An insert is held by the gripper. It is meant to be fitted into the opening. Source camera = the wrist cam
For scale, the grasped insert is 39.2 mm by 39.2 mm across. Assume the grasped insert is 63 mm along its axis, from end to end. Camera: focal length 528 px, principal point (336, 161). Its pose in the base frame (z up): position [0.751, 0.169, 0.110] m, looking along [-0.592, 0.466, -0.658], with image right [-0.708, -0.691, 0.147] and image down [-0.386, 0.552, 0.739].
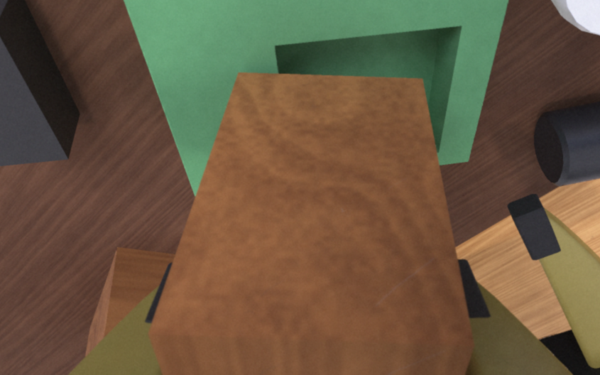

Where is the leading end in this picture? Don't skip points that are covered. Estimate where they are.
(329, 148)
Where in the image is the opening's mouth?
(367, 106)
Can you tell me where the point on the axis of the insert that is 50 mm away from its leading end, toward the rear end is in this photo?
(317, 336)
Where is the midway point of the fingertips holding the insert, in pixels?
(319, 275)
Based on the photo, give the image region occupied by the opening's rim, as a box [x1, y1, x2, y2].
[274, 25, 462, 171]
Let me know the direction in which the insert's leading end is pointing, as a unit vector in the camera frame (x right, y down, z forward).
[0.03, -0.63, 0.78]
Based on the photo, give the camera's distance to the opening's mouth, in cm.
12.8 cm
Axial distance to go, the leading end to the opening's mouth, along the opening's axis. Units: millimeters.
7.7 mm
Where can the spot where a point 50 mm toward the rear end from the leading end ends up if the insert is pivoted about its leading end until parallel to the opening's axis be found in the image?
(368, 356)
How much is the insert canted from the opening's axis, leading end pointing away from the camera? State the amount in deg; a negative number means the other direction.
11
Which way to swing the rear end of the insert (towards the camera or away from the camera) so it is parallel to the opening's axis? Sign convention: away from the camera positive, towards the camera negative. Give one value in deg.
11
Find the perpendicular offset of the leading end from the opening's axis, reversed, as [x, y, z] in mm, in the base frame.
[-4.0, -10.9, 0.0]
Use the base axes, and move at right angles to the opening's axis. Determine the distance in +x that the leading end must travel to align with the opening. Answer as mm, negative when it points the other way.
-4.0
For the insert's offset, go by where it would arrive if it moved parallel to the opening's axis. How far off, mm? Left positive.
11.1 mm
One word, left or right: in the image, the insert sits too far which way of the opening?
left
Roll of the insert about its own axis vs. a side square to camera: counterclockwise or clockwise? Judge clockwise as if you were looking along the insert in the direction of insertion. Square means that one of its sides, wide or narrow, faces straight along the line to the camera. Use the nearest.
counterclockwise
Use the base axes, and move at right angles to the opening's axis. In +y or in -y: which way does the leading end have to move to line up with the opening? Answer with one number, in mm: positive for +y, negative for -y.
-10.9
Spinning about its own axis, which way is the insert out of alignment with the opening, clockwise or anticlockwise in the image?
It's out clockwise.
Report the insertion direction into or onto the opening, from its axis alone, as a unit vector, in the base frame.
[0.00, 0.00, -1.00]
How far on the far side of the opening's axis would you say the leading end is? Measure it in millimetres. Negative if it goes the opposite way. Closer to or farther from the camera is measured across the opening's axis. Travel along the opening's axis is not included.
3.1
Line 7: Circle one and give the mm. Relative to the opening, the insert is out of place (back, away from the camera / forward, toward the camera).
Back, away from the camera, 3.1 mm
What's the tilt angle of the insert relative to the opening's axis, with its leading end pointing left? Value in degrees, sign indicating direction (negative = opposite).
-8
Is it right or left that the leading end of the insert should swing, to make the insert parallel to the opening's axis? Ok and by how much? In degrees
left, 8°
